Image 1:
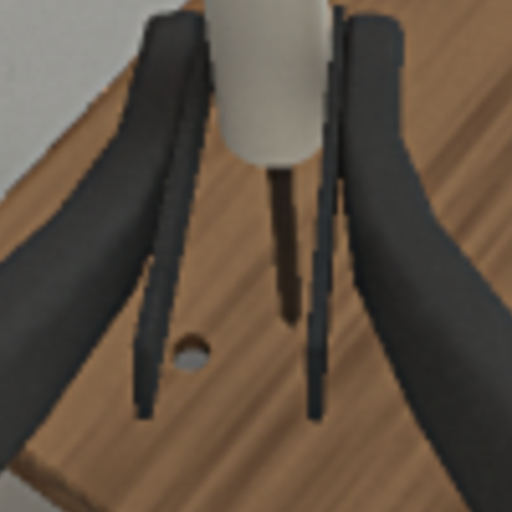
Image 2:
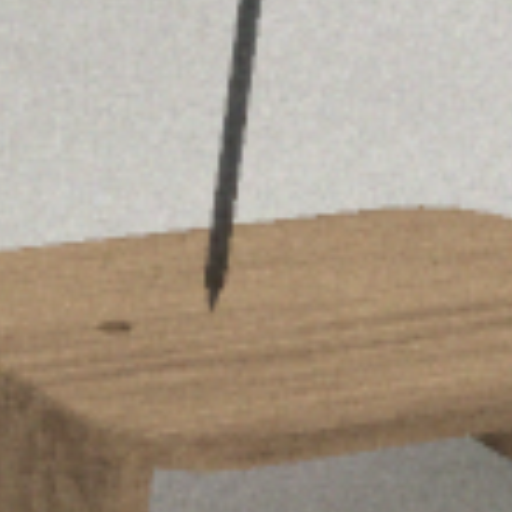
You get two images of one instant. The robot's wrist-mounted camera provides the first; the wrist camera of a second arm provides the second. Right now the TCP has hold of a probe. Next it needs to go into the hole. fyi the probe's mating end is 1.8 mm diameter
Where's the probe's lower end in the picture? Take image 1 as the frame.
[292, 327]
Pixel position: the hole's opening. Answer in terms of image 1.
[189, 352]
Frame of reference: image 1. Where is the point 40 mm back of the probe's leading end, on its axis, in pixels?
[270, 48]
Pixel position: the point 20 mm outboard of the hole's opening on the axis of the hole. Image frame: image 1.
[168, 242]
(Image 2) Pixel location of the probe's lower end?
[210, 310]
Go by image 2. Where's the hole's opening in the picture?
[113, 326]
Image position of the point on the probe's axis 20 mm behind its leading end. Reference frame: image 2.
[241, 69]
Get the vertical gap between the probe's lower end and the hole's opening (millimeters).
2.8 mm
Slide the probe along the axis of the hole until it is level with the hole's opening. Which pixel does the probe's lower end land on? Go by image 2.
[207, 342]
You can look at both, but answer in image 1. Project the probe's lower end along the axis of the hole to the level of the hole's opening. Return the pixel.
[293, 342]
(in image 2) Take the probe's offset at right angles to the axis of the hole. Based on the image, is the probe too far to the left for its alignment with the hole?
No
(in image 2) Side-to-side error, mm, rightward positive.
8.0 mm
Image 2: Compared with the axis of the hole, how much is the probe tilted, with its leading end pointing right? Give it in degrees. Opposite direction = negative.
-0.8
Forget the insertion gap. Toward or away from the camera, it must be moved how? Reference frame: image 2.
Away from the camera
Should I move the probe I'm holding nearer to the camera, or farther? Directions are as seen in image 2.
I should move it farther.
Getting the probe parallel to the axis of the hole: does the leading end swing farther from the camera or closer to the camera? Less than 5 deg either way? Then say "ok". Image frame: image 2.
ok
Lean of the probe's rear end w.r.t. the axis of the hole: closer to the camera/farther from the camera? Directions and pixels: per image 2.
farther
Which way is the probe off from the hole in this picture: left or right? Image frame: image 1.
right
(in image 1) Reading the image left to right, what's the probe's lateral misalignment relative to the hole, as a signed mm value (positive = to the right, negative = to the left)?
+8.2 mm
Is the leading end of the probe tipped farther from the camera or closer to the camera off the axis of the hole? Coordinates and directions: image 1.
closer
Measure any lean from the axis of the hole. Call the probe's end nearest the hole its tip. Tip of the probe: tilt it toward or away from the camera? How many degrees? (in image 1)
Away, 2.4°
